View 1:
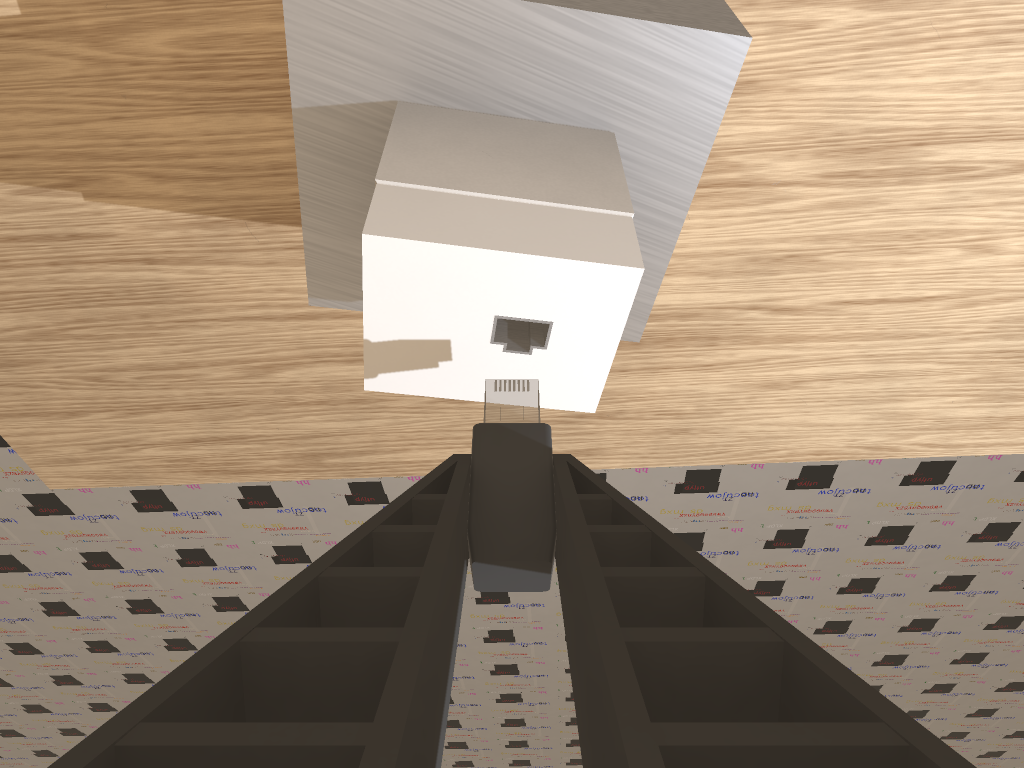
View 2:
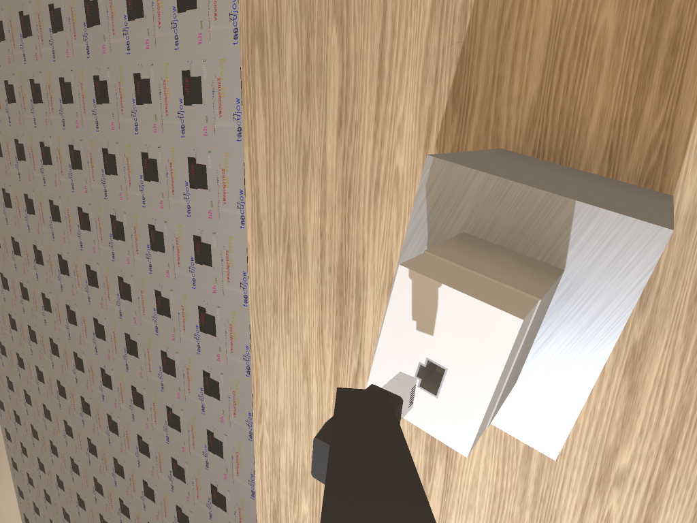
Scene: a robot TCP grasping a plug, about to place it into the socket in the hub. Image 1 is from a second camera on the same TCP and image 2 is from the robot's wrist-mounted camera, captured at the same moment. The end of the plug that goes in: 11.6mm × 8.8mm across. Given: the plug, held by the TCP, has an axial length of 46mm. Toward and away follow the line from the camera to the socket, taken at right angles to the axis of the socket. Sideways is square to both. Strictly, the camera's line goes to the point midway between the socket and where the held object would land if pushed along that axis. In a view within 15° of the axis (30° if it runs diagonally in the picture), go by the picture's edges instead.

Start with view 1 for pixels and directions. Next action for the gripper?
Twist the plug 8 degrees clockwise, as seen from its tail end. Shift the plug 2.2 mm to the right and 2.7 mm toward the viewer. Then slide it straight in.
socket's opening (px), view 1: [521, 332]
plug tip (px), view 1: [512, 389]
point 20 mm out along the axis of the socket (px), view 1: [522, 393]
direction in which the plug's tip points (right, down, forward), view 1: [0.00, -0.71, 0.71]
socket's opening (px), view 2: [432, 378]
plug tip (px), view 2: [406, 389]
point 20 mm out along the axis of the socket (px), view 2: [407, 403]
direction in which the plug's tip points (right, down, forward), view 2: [0.56, -0.22, 0.79]
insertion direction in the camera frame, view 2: [0.56, -0.22, 0.79]
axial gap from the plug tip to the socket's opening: 15.9 mm
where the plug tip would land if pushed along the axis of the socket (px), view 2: [426, 370]
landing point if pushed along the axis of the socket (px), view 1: [512, 341]
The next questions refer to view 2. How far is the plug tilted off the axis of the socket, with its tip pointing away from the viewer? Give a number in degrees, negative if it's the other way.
0
